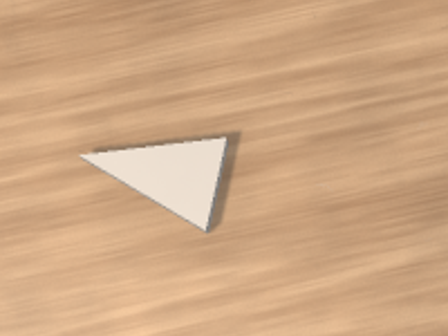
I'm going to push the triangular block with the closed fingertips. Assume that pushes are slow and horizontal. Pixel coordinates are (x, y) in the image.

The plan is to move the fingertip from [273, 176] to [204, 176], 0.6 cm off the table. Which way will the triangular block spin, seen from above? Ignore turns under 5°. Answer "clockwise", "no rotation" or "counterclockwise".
no rotation
